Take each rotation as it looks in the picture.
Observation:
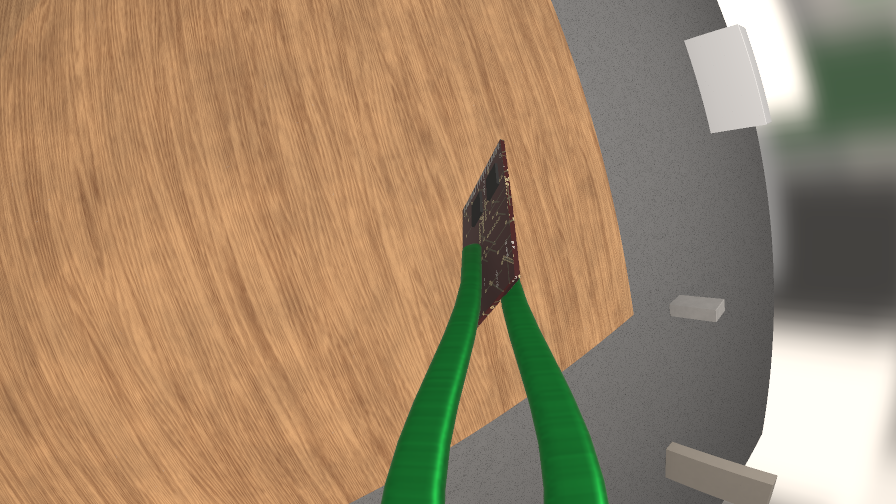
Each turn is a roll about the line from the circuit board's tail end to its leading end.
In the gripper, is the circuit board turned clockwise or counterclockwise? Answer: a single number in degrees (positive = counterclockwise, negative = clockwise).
-25
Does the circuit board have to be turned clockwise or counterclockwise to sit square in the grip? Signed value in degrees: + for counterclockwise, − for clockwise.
+25
